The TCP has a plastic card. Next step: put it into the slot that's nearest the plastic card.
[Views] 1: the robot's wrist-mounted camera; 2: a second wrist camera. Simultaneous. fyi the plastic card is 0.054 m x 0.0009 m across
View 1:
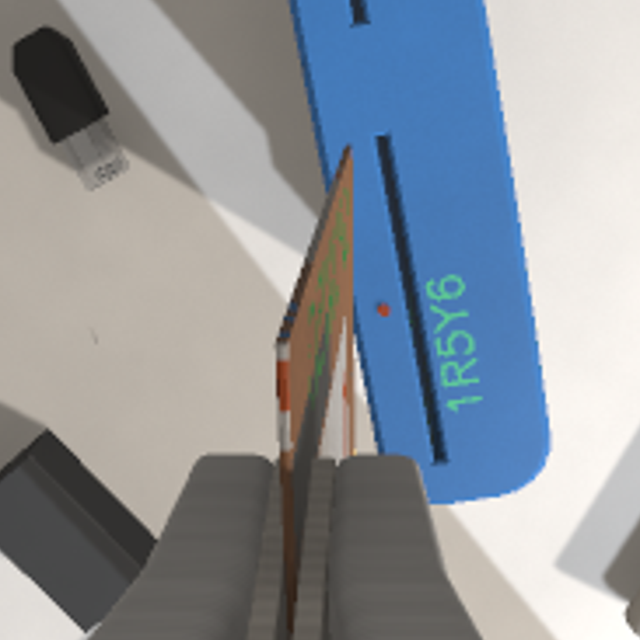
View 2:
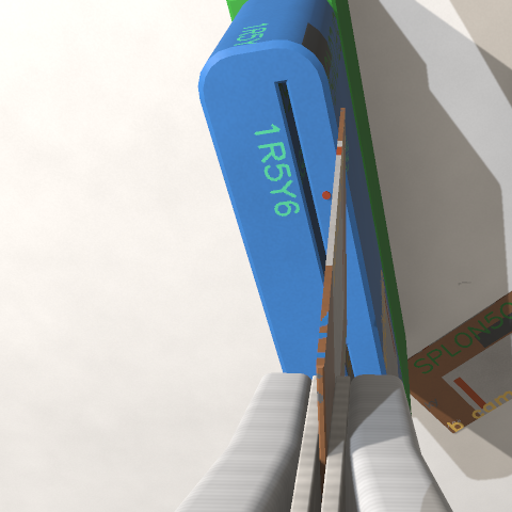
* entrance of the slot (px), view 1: (411, 305)
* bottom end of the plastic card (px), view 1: (350, 323)
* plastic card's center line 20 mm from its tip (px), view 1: (342, 371)
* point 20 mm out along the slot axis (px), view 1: (410, 346)
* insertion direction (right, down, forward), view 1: [0.02, -0.34, 0.94]
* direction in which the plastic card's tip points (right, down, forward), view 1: [0.02, -0.35, 0.94]
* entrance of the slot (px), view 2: (308, 197)
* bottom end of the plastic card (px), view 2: (344, 225)
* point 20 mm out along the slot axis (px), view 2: (302, 237)
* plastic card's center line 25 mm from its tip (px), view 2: (340, 283)
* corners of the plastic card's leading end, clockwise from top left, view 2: (340, 114), (345, 114), (346, 319), (343, 319)
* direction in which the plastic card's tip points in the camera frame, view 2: [-0.02, -0.57, 0.82]
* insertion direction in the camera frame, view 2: [-0.02, -0.57, 0.82]
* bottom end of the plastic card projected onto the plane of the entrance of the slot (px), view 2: (345, 201)
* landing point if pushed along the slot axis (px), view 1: (355, 299)

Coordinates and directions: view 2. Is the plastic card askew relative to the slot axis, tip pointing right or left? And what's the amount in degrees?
0°

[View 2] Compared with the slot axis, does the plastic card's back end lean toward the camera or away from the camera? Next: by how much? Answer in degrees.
toward, 1°

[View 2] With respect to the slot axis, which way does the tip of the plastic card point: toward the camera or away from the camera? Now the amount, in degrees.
away, 1°

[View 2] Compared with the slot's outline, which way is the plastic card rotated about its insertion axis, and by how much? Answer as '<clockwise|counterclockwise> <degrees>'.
clockwise 10

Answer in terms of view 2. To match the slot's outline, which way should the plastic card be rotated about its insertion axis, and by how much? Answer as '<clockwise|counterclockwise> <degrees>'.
counterclockwise 10
